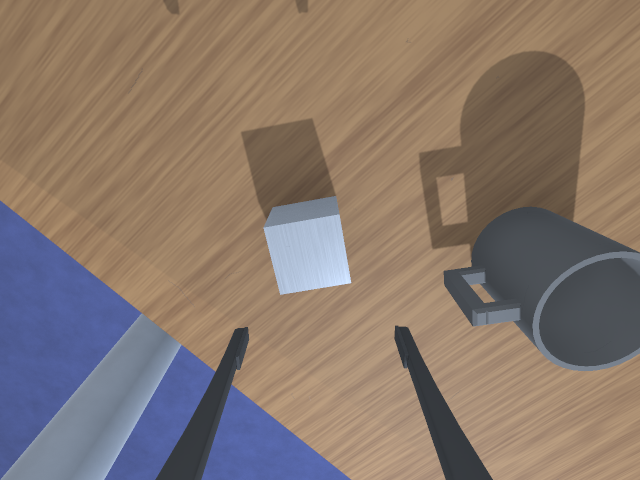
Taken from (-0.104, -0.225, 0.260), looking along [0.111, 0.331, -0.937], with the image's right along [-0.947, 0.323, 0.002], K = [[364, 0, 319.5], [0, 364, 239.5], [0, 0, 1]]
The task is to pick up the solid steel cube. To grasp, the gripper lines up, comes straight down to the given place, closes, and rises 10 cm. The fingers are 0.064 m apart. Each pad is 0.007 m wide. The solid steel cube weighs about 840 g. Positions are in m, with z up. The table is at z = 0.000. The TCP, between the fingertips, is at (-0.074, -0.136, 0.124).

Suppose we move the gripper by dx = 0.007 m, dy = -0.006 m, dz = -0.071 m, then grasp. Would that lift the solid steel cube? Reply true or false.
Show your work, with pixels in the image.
Open fingertips: (255, 260) and (358, 259)
Their height above the table: 0.053 m
Way in: clear.
Between the pads: nothing. They close 0.006 m short of it.
Answer: false

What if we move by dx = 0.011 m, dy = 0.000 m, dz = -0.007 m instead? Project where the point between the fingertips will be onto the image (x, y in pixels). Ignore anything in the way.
(298, 329)

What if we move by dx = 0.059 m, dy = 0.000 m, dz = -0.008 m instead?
(205, 356)

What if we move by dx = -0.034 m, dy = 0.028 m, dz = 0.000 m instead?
(411, 360)

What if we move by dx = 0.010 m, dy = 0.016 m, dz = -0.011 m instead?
(311, 350)
